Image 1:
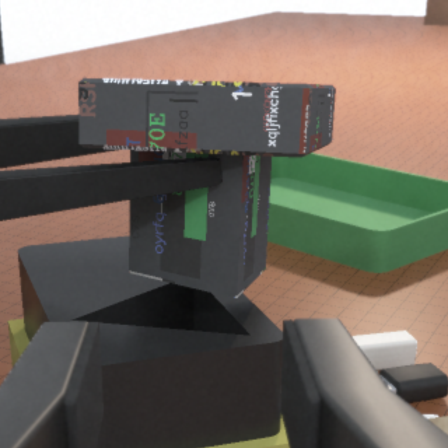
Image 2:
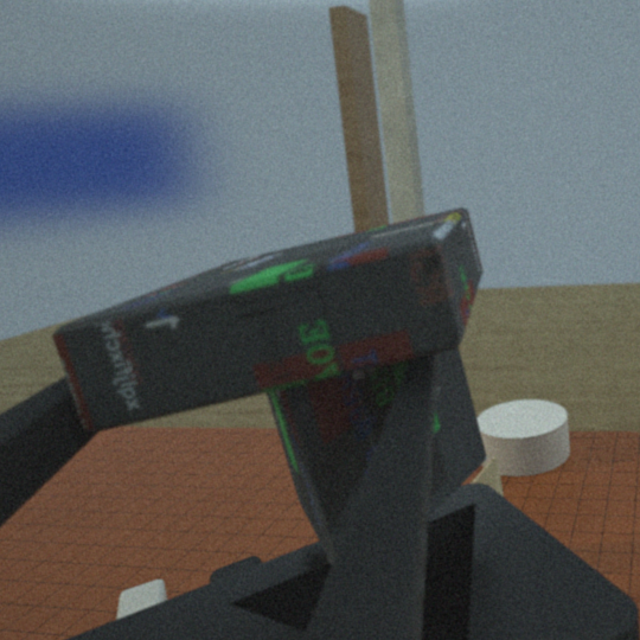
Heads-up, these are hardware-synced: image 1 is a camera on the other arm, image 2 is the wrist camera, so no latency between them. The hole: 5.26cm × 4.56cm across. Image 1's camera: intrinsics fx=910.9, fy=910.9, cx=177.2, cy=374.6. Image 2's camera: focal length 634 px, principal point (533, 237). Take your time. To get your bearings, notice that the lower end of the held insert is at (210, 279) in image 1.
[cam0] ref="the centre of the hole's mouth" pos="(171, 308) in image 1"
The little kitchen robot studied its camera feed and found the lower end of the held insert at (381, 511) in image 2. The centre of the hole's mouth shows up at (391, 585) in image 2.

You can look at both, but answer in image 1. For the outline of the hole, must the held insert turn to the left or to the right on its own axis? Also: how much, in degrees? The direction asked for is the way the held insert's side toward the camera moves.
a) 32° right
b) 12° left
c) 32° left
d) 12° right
a

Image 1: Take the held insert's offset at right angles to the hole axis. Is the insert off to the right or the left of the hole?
It's off to the right.

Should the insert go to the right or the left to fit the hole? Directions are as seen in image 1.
It should go to the left.

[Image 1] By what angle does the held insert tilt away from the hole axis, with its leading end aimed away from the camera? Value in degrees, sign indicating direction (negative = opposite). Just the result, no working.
-8

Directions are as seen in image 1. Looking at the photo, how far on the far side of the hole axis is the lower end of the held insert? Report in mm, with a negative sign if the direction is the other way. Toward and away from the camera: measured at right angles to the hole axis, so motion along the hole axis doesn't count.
1
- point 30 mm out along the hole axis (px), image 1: (170, 209)
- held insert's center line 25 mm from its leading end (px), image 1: (213, 193)
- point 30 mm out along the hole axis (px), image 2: (374, 435)
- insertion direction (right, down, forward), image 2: [0.08, 0.99, 0.13]
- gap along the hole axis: 9 mm
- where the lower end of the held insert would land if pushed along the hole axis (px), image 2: (385, 551)
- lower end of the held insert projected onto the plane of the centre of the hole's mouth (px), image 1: (210, 307)
